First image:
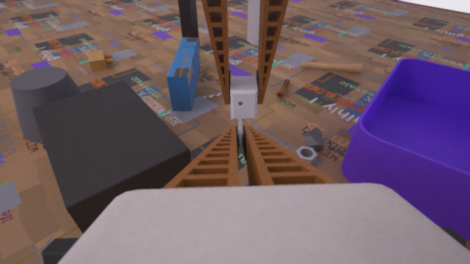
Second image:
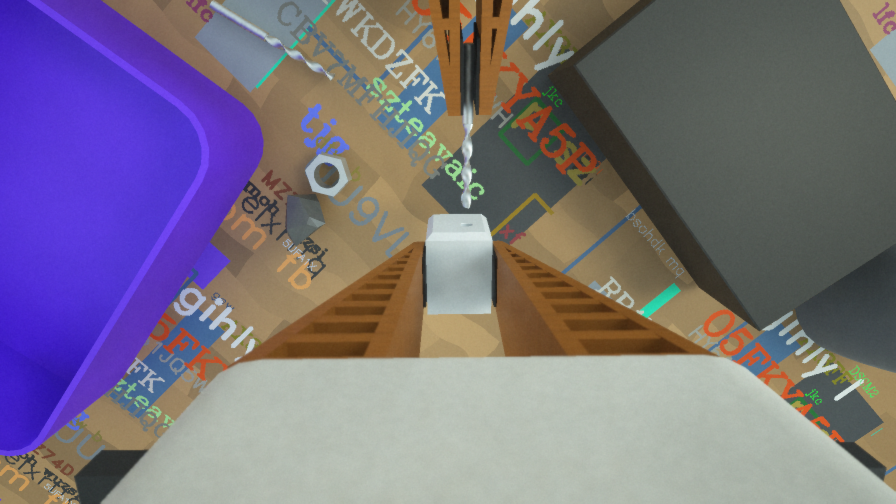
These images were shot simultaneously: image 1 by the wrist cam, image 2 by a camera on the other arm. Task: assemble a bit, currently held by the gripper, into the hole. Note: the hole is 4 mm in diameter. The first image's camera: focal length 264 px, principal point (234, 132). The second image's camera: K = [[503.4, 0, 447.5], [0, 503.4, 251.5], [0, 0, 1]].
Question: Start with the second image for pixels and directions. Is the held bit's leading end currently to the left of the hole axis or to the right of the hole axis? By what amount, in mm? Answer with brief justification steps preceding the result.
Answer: Leading end at (465, 206), hole at (466, 224)
Gap along the axis ≈ 4.0 mm
Pushed straight in, it lands at (465, 217)
Its miss has a component of 0.3 px left
Scale that way ≈ 2.83 px/mm
Offset = 0.3 / 2.83 = 0.1 mm
=> left, 0.1 mm
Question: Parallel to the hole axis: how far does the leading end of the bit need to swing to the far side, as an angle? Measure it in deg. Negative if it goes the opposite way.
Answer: -11
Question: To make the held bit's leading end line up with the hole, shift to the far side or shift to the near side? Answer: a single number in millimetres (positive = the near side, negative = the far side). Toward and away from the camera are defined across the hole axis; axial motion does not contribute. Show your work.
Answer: The second image: leading end at (465, 206), hole at (466, 224)
The first image: leading end at (240, 116), hole at (240, 103)
Let g be the gap along the axis, d the offset away from the second image's camera, and s the offset to the right in the second image
s ≈ -0.1 mm
In the second image it looks 6.6 mm out along the axis: 0.96 g + 0.28 d = 6.6
In the first image it looks 10.4 mm out along the axis: 0.49 g + 0.87 d - 0.05 s = 10.4
Solving: g = 4.1 mm, d = 9.7 mm
=> 9.7
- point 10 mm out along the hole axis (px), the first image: (240, 110)
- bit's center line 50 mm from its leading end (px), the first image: (240, 144)
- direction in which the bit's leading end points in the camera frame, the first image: [0.01, -0.41, 0.91]
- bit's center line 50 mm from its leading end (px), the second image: (468, 59)
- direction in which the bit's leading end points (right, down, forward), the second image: [0.00, 0.86, 0.51]
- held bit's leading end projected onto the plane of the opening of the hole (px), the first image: (240, 114)
